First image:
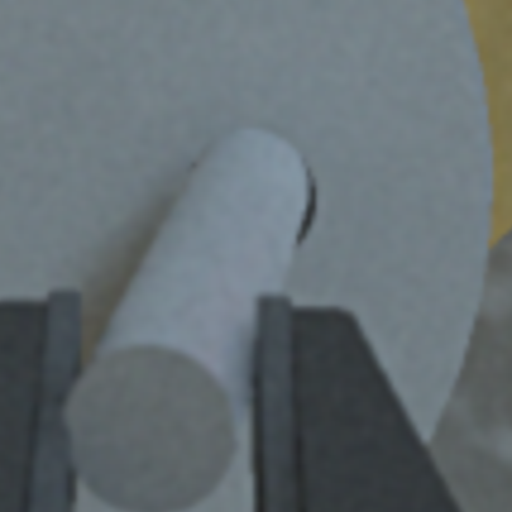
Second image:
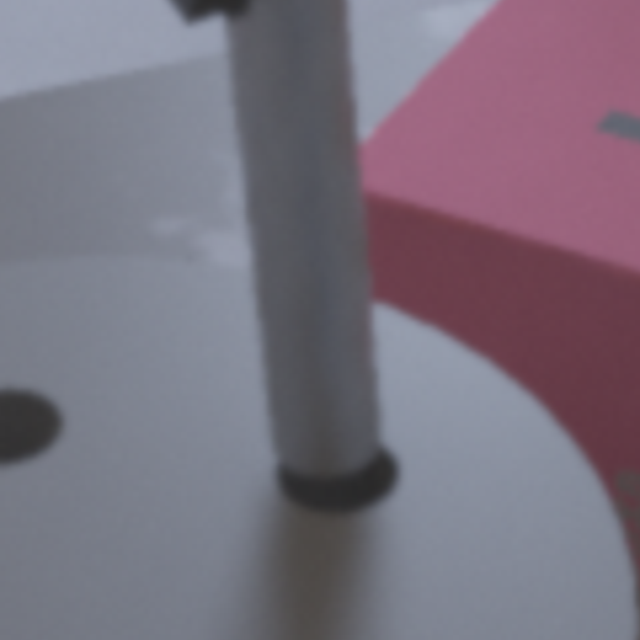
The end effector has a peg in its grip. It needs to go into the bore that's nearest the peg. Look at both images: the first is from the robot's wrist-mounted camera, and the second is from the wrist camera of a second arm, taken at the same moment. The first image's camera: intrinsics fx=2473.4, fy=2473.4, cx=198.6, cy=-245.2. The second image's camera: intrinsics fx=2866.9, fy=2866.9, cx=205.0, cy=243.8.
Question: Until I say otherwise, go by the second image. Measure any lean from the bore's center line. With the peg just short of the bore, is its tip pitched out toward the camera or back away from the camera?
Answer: Back away from the camera
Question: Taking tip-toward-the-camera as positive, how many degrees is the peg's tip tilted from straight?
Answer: -2.0 degrees
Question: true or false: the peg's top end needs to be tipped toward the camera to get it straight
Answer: false
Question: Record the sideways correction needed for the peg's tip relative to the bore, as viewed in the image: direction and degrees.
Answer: Left, 3.0°
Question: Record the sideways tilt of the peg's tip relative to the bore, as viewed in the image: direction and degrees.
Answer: Right, 3.0°
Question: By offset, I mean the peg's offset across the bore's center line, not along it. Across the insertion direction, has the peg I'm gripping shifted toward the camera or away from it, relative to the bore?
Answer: It has shifted away from the camera.
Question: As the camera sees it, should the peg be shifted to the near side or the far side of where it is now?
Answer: the near side
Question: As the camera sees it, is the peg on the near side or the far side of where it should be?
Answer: the far side
